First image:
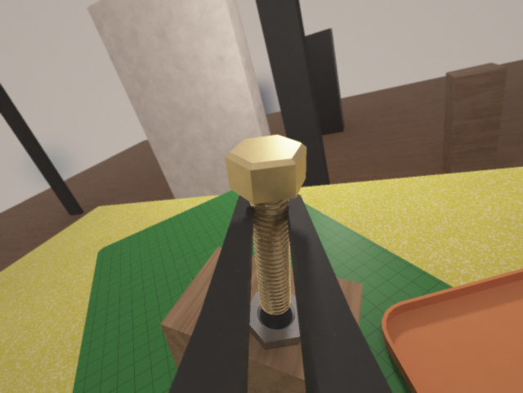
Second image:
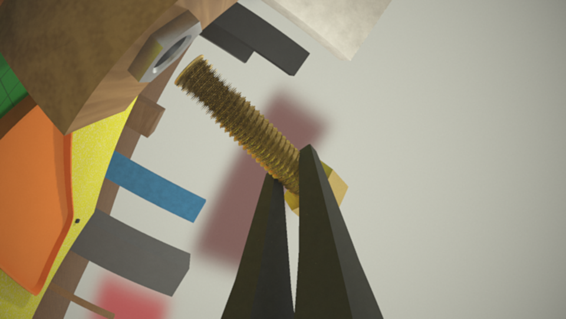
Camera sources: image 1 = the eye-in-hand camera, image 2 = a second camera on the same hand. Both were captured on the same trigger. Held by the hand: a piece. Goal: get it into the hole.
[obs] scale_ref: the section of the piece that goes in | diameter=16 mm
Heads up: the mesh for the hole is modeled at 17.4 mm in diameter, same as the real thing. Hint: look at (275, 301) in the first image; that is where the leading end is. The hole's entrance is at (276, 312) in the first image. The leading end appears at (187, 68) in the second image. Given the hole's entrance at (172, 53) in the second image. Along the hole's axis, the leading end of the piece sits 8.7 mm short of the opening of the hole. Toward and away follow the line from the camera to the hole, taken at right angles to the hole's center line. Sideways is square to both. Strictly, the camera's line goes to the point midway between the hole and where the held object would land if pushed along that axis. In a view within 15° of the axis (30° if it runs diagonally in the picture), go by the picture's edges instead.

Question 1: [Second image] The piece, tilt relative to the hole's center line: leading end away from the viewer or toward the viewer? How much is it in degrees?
Away, 1°
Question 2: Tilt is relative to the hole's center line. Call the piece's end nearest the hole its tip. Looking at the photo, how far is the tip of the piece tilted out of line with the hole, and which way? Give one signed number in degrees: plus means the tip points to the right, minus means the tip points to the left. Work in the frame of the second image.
-2°
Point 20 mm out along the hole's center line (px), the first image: (276, 287)
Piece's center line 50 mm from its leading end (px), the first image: (270, 224)
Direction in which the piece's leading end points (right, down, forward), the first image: [0.07, 0.84, 0.54]
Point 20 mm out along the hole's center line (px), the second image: (207, 90)
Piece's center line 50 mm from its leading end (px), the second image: (277, 155)
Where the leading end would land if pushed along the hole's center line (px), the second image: (172, 53)
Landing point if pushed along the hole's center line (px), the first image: (275, 312)
